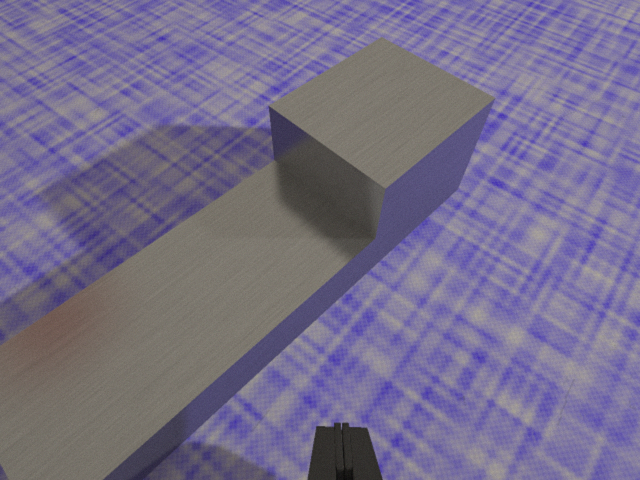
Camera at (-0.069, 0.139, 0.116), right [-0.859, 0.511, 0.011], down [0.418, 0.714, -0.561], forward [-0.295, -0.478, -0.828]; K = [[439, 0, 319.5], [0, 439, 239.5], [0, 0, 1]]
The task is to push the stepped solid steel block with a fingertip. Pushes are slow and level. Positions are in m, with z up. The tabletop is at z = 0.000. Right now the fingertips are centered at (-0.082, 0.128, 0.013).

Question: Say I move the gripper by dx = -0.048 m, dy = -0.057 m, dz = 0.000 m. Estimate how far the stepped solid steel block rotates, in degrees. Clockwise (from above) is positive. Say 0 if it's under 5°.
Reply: -14
